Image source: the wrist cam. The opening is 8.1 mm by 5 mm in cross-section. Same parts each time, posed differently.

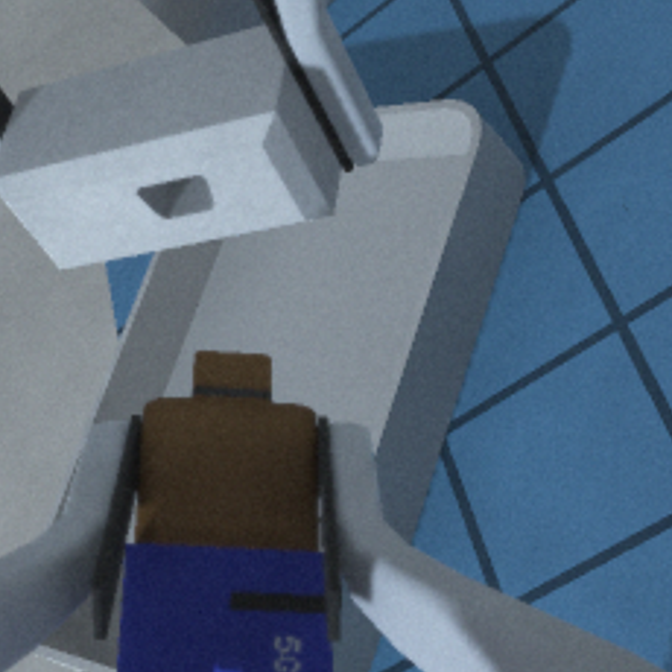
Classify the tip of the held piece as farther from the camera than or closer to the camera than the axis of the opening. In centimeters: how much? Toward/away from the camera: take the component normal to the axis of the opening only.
0.0 cm

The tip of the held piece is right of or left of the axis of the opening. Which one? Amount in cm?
right, 0.9 cm
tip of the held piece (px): x=231, y=364
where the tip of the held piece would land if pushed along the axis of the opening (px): x=261, y=218

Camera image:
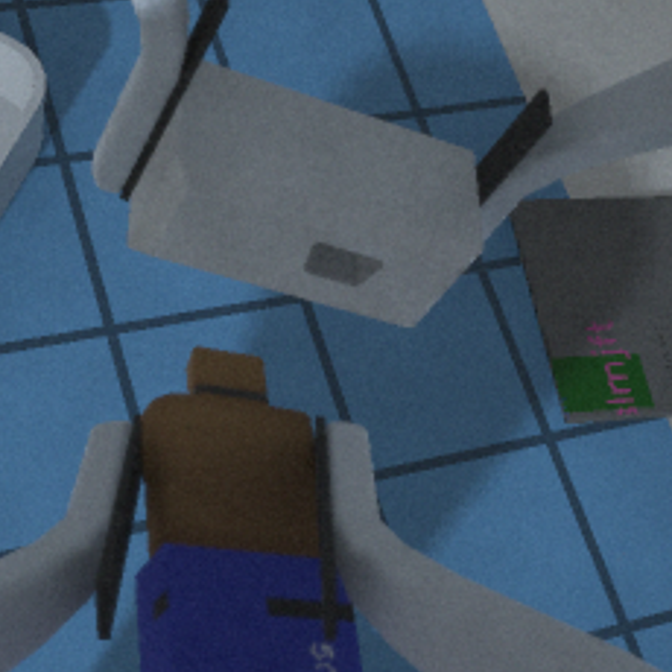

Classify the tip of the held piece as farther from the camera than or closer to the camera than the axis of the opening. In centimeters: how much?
closer, 0.4 cm

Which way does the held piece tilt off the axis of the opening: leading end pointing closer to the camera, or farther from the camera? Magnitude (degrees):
closer, 3°

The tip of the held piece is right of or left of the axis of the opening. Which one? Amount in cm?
left, 1.2 cm
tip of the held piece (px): x=220, y=362
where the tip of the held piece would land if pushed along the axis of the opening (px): x=224, y=241

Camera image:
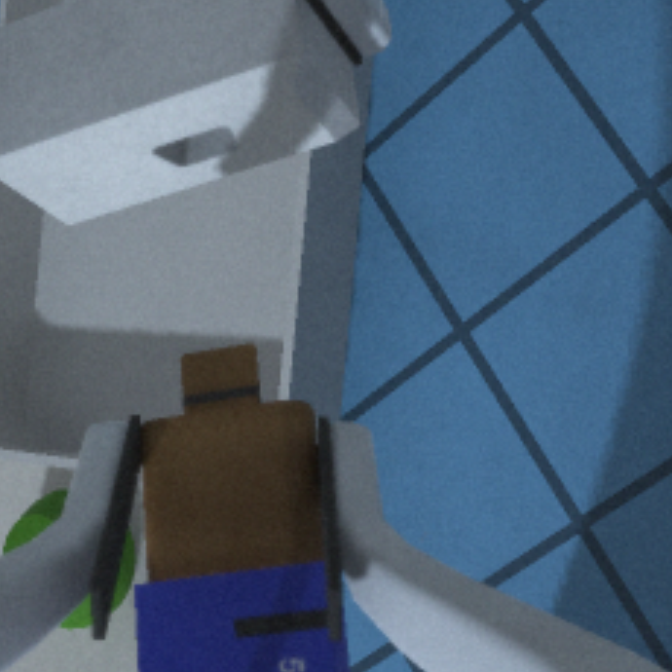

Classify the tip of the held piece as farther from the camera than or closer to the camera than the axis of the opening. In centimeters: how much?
farther, 0.5 cm

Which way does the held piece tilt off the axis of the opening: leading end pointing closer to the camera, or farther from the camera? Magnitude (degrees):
0°

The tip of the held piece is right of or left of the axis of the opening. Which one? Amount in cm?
0.0 cm
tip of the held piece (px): x=222, y=355
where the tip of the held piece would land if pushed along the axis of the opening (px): x=202, y=173

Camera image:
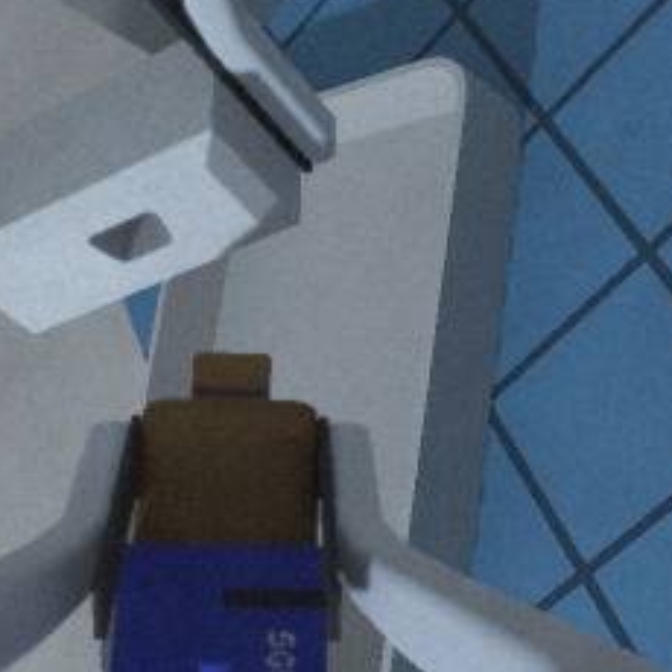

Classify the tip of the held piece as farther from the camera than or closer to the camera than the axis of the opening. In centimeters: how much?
farther, 0.5 cm

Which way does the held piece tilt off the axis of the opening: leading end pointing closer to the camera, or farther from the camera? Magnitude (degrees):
farther, 1°

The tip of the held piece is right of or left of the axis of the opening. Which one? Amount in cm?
right, 1.0 cm
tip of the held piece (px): x=232, y=365
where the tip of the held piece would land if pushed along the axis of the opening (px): x=235, y=277

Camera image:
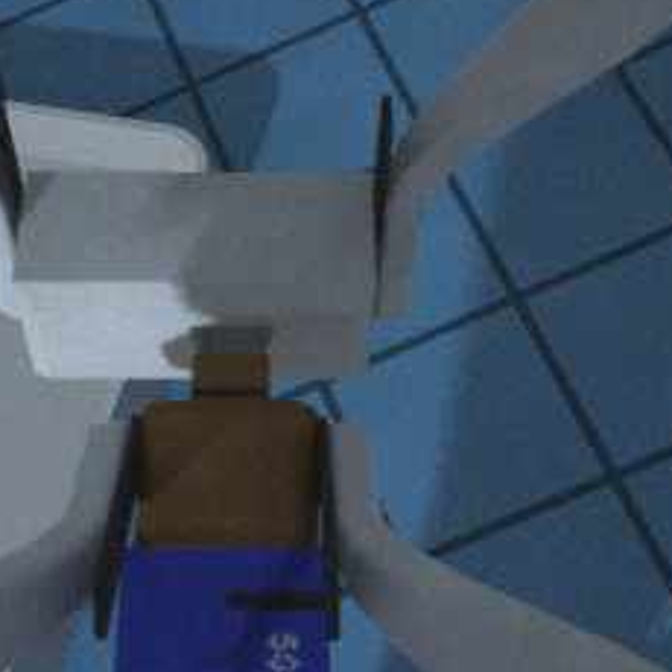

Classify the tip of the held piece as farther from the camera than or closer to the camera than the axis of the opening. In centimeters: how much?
0.0 cm

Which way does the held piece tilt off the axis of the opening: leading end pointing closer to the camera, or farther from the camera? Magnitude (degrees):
0°

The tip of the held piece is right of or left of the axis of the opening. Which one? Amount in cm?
0.0 cm
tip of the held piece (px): x=231, y=364
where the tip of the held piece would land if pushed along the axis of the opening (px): x=232, y=340

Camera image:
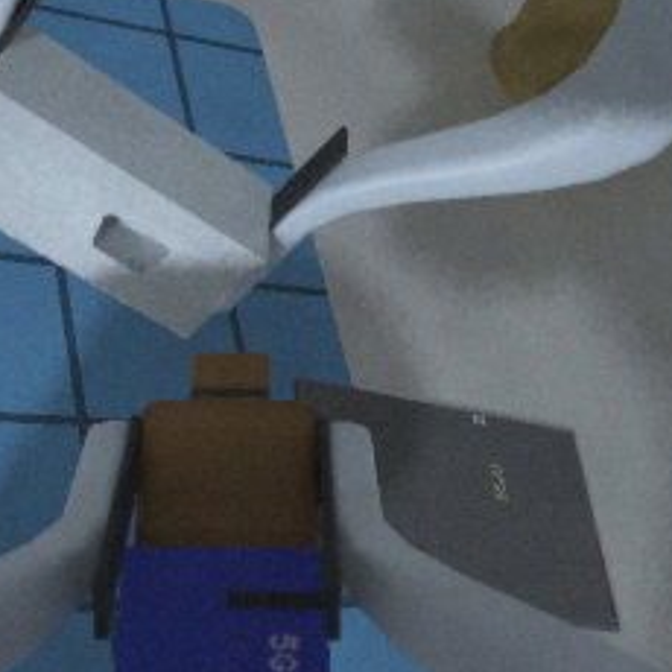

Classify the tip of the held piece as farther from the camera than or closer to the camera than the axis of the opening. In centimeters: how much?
closer, 0.3 cm

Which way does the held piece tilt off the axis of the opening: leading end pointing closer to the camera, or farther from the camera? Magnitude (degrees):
closer, 11°

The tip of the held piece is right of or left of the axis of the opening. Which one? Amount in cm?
right, 1.2 cm
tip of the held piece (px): x=231, y=364
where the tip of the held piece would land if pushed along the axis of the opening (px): x=242, y=243

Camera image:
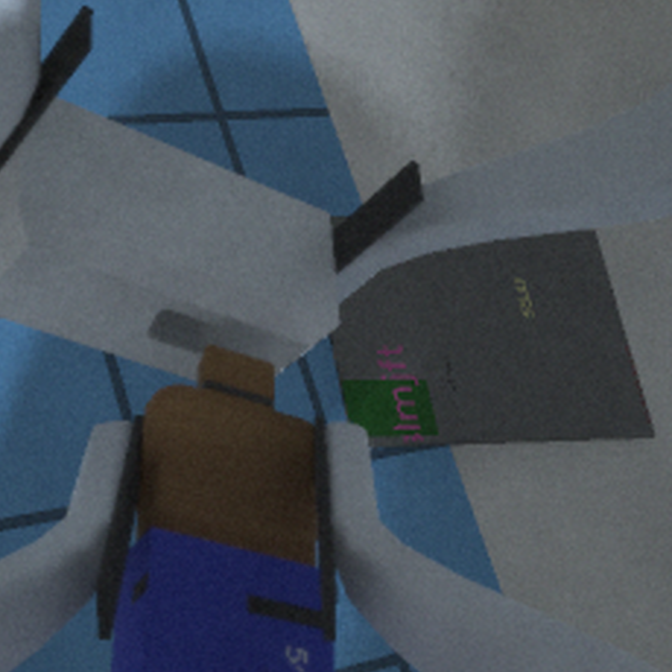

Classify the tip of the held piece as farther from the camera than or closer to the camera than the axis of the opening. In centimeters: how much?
farther, 0.2 cm

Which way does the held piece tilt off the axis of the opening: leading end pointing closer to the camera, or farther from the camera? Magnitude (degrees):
farther, 2°

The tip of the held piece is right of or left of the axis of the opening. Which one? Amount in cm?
right, 0.4 cm
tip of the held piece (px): x=232, y=364
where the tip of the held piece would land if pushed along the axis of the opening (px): x=231, y=346

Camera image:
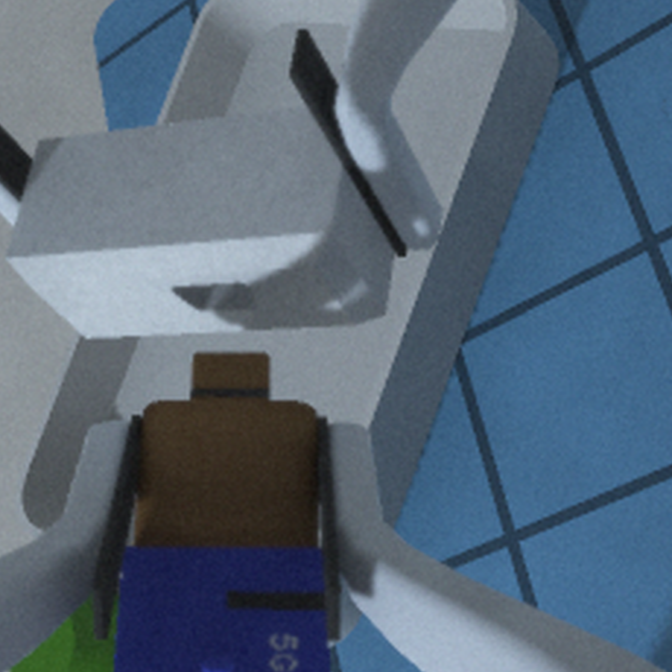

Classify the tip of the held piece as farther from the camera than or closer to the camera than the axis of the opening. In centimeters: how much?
farther, 0.4 cm

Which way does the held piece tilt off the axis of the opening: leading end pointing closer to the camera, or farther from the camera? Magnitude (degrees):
farther, 11°

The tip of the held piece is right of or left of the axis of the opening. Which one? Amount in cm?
right, 0.3 cm
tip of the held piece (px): x=231, y=364
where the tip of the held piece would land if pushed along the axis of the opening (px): x=240, y=320
